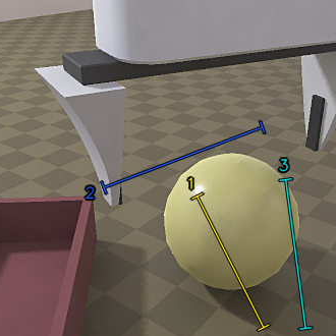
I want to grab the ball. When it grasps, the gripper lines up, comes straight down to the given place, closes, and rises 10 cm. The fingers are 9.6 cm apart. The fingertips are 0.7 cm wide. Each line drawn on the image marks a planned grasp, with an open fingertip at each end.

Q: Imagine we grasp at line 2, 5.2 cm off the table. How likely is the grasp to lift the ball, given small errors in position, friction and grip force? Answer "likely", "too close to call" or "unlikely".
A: unlikely
